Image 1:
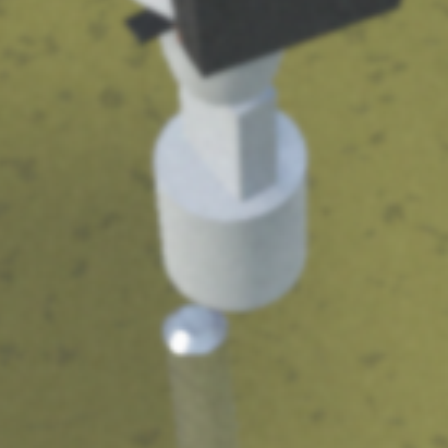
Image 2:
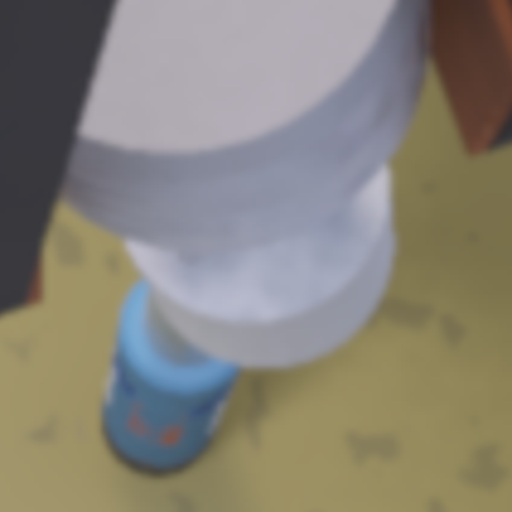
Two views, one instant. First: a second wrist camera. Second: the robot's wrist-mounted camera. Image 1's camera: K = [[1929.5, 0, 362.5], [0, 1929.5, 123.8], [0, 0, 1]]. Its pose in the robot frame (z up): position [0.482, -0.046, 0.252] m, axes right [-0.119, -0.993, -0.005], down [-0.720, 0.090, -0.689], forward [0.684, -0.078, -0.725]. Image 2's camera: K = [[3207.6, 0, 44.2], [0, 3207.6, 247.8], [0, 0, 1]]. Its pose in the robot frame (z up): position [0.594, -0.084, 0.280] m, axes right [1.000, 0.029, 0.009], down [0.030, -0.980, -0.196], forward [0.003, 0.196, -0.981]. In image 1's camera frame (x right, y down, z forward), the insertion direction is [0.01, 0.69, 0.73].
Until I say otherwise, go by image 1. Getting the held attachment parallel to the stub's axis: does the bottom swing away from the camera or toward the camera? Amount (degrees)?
toward, 7°
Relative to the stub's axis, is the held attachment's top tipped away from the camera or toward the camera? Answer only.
toward
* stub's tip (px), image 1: (194, 320)
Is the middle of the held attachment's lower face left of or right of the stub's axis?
right
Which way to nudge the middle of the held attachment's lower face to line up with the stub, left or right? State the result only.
left
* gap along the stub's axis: 8.1 mm
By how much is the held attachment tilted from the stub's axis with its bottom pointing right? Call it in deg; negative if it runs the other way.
-1
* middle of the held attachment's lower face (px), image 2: (267, 245)
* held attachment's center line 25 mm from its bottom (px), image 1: (227, 102)
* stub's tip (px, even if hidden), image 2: (226, 192)
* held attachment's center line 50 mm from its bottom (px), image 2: (203, 21)
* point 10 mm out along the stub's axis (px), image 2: (237, 154)
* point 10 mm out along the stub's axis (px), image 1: (187, 258)
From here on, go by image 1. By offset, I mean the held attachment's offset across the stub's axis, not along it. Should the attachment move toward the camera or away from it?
toward
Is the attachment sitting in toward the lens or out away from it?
out
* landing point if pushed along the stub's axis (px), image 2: (256, 272)
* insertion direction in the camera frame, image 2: [-0.01, 0.20, 0.98]
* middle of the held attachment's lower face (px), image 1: (235, 251)
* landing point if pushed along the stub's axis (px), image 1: (239, 302)
